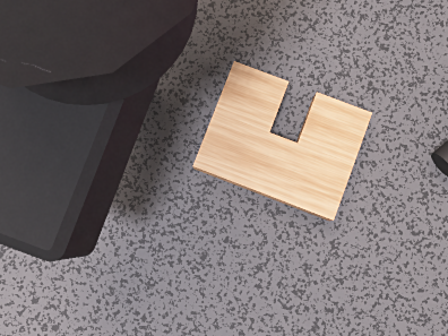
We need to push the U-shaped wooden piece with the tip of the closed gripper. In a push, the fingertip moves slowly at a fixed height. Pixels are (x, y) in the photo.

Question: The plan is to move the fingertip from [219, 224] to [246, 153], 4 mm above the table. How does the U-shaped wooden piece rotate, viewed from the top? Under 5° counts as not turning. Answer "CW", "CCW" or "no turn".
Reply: CW
